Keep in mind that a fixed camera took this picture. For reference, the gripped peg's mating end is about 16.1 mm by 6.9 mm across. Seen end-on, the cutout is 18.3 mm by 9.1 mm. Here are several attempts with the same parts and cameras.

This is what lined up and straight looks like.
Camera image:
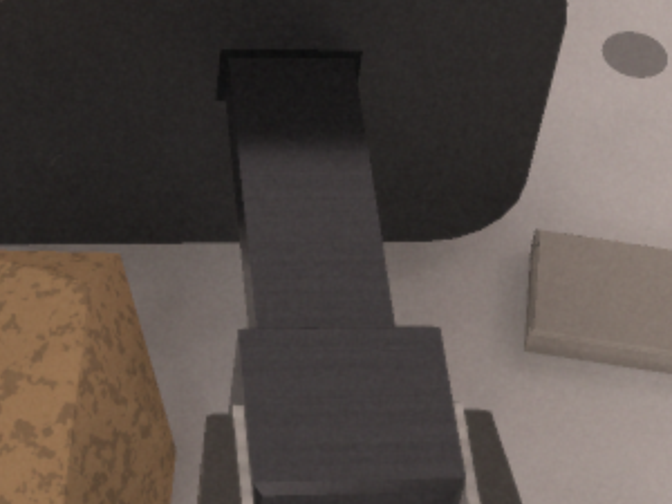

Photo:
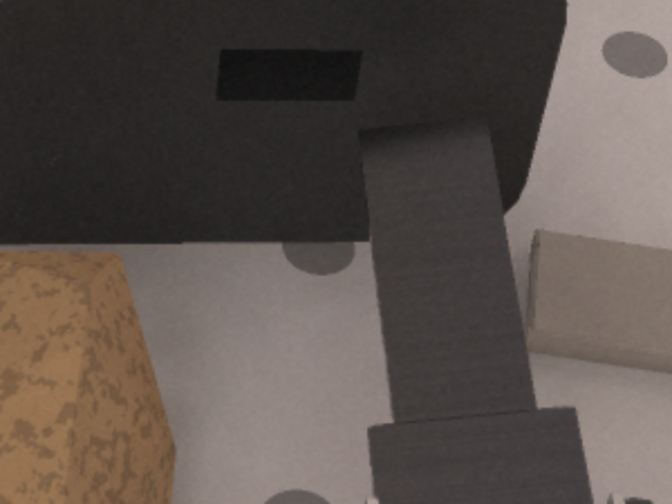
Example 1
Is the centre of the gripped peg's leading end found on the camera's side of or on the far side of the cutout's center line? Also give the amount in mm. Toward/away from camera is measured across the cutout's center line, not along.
3.1 mm to the far side
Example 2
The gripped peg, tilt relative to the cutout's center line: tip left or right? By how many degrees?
1 degree right
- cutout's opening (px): (288, 75)
